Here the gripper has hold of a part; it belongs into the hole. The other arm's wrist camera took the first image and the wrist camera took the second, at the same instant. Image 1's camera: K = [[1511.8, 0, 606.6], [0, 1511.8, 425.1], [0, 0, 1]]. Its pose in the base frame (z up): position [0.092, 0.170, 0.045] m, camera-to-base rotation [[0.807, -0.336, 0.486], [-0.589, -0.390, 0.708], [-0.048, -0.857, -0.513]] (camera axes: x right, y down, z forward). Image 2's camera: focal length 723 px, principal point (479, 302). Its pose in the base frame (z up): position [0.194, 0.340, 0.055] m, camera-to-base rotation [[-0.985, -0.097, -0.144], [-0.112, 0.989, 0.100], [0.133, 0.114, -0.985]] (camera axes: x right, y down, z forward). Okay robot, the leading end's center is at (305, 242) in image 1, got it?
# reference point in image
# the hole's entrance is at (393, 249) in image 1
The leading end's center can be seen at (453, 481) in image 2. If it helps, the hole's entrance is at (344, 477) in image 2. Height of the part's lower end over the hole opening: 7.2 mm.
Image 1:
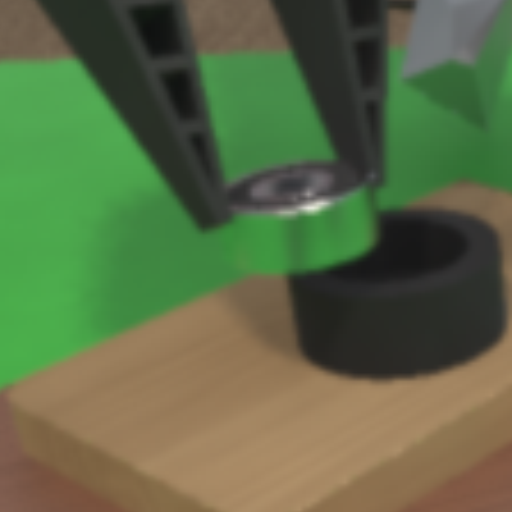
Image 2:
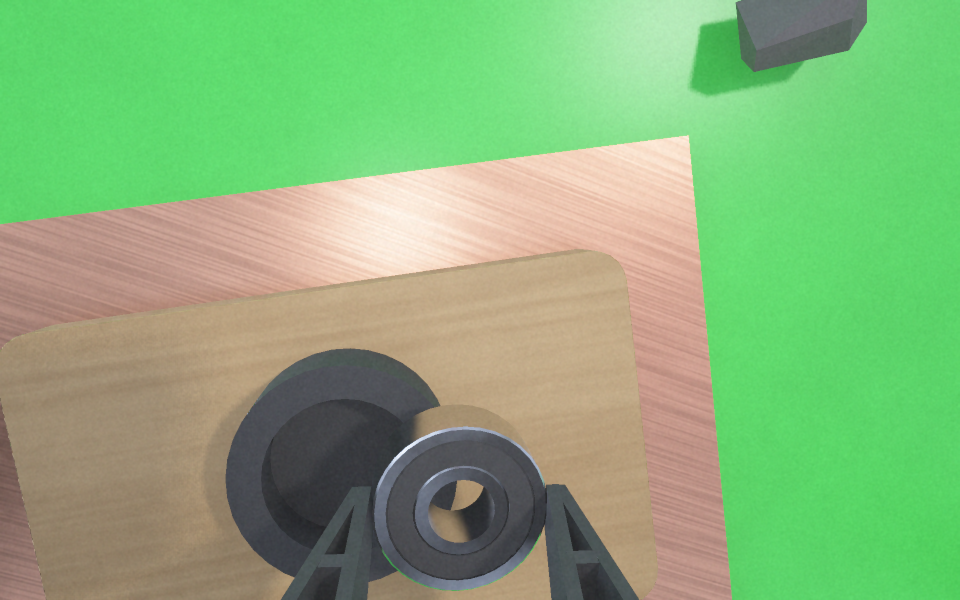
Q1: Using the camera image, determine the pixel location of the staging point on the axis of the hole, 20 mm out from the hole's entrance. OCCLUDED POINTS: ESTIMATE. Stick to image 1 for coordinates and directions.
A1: (378, 135)

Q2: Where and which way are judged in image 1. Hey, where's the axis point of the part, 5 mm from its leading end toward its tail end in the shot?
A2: (298, 213)

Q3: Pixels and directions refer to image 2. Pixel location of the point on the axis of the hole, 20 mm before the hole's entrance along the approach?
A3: (336, 531)

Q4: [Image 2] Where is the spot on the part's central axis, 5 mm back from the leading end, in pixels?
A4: (457, 496)

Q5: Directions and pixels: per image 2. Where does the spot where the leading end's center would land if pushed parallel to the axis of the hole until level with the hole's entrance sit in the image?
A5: (449, 465)

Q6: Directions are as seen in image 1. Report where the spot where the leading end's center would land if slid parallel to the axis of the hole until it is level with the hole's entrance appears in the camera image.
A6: (311, 284)

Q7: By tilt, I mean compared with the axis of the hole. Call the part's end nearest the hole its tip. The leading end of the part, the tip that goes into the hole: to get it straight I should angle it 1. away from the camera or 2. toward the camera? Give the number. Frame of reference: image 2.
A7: 1

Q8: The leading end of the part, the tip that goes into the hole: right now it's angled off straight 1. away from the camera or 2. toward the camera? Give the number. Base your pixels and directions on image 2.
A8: 2

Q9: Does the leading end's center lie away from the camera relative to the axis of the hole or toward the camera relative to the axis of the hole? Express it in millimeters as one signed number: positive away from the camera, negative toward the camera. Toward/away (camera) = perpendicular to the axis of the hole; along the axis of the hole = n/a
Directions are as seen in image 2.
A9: 0

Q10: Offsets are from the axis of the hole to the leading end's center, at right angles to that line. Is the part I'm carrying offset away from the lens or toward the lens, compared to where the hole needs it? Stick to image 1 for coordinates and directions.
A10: It's offset toward the lens.

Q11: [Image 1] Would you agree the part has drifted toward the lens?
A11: Yes

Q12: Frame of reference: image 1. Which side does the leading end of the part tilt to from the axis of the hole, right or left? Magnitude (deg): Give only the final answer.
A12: 3 degrees right
